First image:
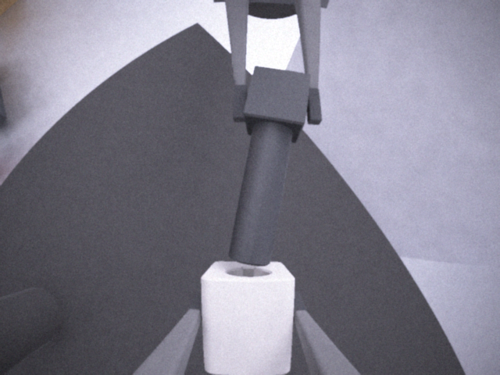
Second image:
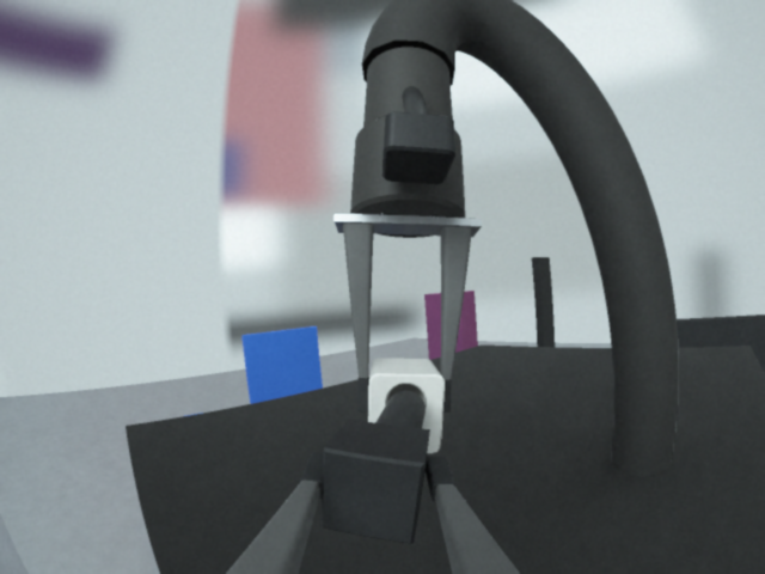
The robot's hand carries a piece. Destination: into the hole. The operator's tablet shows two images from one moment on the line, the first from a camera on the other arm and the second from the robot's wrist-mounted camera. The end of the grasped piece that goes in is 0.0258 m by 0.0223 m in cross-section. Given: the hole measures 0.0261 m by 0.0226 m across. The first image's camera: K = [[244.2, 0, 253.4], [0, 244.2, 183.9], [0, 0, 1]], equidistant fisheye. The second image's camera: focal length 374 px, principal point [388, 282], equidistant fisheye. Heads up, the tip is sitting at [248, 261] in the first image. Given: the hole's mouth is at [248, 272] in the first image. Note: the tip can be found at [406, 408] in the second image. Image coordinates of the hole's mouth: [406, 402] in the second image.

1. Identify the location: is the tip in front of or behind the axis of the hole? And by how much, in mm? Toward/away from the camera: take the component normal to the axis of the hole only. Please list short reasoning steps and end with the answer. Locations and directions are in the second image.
The second image: tip at [406, 408], hole at [406, 402]
The first image: tip at [248, 261], hole at [248, 272]
Let g be the gap along the axis, d the offset away from the second image's camera, and s the offset to the right in the second image
s ≈ -0.5 mm
In the second image it looks 3.6 mm out along the axis: 0.3 g + 0.95 d = 3.6
In the first image it looks 5.5 mm out along the axis: 0.98 g + 0.19 d - 0.05 s = 5.5
Solving: g = 5.2 mm, d = 2.2 mm
Answer: Behind, 2.2 mm
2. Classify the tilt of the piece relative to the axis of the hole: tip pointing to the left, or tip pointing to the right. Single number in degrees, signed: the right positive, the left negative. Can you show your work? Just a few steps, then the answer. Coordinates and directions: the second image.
Tip at [406, 408]
50 mm back along its center line: [393, 440]
If it were straight, that would be at [413, 442]
The difference has a component of 18.5 px to the left
At about 2.26 px/mm, that's 18.5 / 2.26 = 8.2 mm
Its back end leans asin(8.2 / 50) = 9° that way, so its tip points to the right
Answer: 9
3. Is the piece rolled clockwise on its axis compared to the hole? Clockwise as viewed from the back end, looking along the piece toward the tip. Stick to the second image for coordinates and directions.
Yes
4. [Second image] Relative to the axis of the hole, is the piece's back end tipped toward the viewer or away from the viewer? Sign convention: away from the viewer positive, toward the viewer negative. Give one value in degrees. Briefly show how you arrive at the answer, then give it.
Tip at [406, 408]
50 mm back along its center line: [393, 440]
If it were straight, that would be at [413, 442]
The difference has a component of 5.6 px toward the viewer
At about 2.02 px/mm, that's 5.6 / 2.02 = 2.8 mm
Its back end leans asin(2.8 / 50) = 3° that way, so its tip points away from the viewer
Answer: -3
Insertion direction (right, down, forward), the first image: [-0.01, 0.99, -0.16]
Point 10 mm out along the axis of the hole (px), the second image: [407, 407]
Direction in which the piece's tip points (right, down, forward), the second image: [0.16, 0.05, 0.99]
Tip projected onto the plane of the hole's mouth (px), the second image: [405, 406]
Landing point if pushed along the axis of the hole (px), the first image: [248, 271]
